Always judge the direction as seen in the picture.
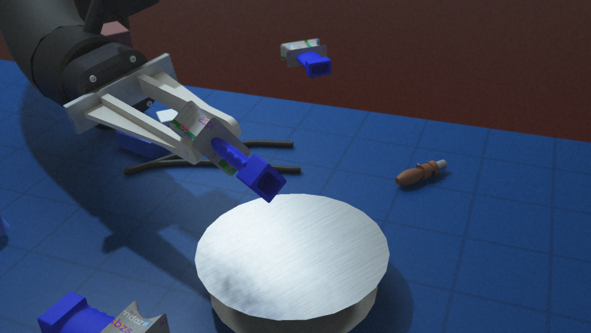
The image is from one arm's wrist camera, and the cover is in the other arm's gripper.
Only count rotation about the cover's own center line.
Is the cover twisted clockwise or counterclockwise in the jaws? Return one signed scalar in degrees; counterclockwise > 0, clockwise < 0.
28
